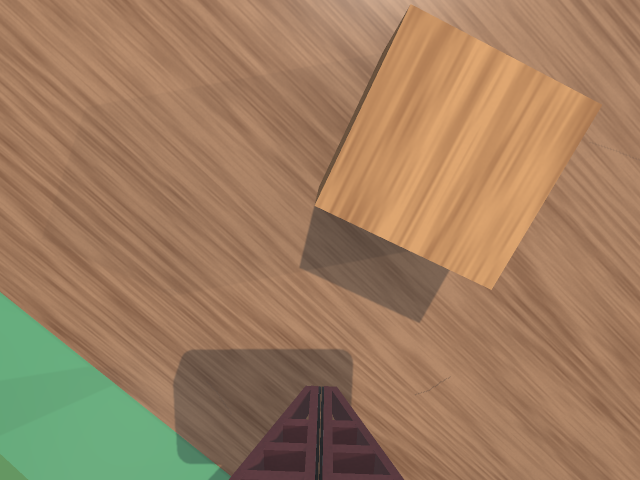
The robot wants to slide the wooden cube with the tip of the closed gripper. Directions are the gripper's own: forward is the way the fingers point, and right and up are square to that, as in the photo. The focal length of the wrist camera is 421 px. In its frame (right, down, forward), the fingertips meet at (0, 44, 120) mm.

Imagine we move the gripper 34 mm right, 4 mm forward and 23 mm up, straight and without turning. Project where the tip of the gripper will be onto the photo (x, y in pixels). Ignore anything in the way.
(449, 324)

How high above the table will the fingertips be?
41 mm

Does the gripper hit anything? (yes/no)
no
